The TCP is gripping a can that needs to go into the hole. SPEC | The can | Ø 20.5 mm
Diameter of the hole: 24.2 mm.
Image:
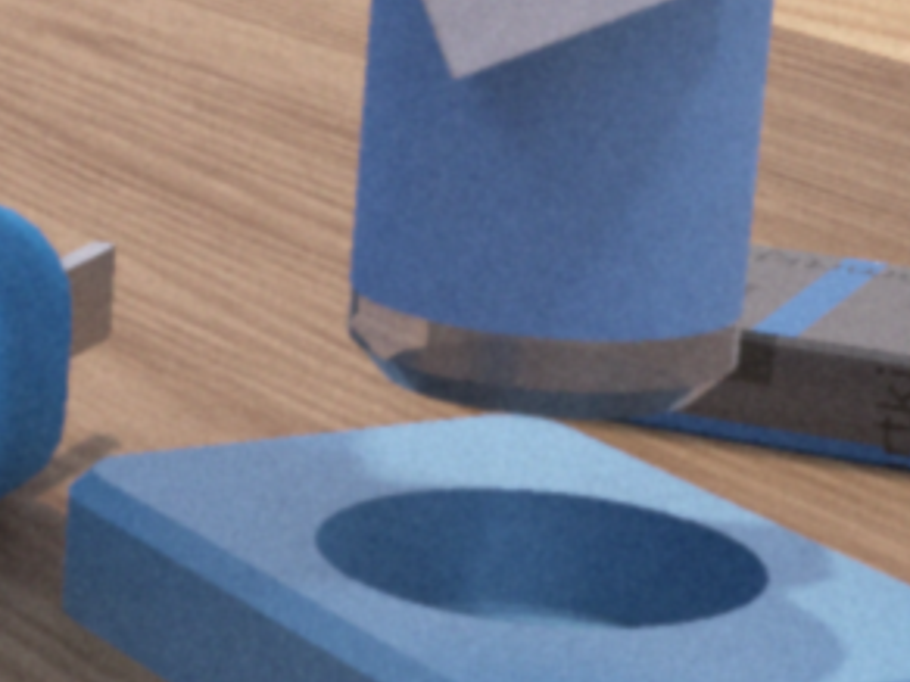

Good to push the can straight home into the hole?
Yes. It's lined up and straight, so push it straight in.
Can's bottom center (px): [537, 379]
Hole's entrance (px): [540, 554]
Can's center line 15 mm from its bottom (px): [561, 102]
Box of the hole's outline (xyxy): [316, 487, 769, 628]
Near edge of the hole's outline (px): [534, 625]
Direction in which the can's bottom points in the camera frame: [-0.04, 0.97, 0.25]
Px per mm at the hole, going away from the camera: 5.6
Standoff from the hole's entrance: 0.98 cm
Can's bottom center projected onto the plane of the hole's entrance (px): [522, 553]
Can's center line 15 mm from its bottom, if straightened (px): [560, 104]
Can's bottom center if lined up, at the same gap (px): [555, 379]
